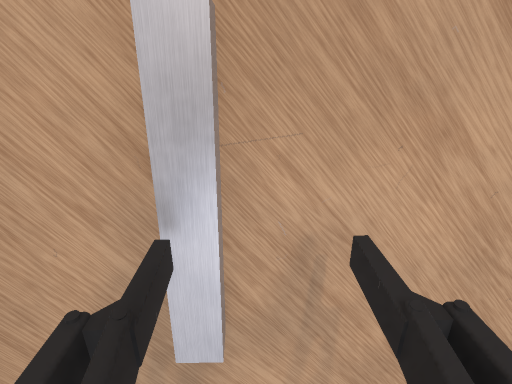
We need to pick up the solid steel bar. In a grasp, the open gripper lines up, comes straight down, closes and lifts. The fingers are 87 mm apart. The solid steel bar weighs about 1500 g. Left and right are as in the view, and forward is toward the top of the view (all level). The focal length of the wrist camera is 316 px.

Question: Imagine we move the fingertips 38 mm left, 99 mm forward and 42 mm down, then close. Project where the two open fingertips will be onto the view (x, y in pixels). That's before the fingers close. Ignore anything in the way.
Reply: (86, 30) and (270, 29)

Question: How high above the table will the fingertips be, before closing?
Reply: 6 mm

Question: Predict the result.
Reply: It swings in the fingers, since they grip too far from its center of mass.

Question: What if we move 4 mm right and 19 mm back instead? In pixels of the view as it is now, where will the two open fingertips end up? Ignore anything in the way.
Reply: (182, 285) and (353, 281)

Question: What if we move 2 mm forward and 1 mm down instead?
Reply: (171, 250) and (351, 246)
